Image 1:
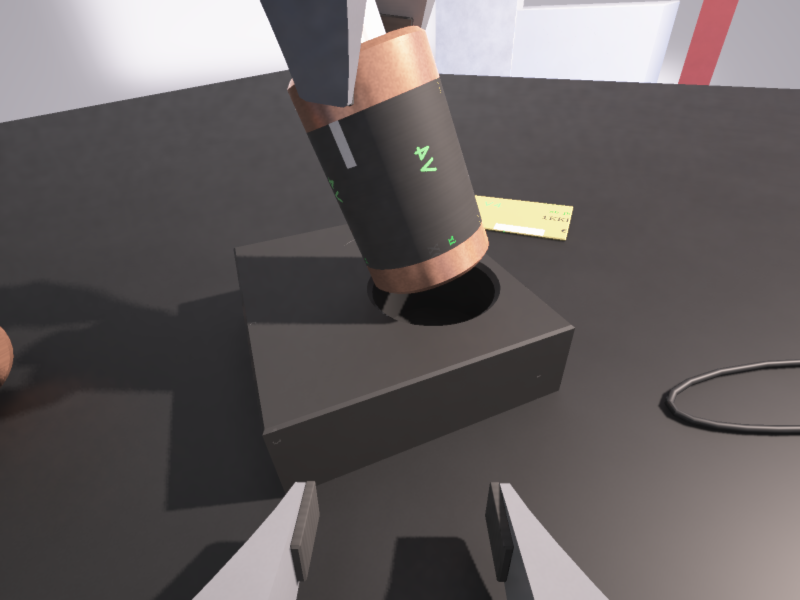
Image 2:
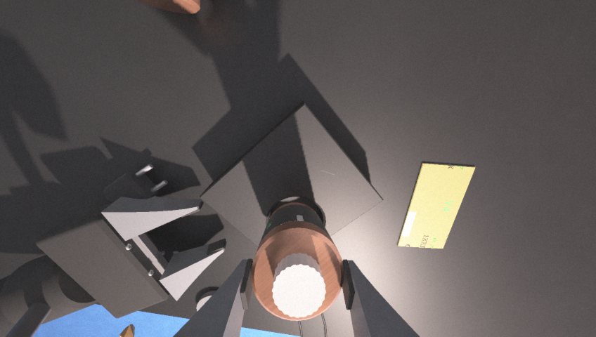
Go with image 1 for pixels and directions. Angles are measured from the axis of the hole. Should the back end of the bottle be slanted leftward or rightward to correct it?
It should be slanted rightward.
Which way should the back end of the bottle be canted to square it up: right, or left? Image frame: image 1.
It should be canted right.
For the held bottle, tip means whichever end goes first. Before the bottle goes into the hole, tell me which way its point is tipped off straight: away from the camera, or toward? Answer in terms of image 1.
Toward
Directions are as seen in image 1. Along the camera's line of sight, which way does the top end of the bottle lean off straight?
Away from the camera
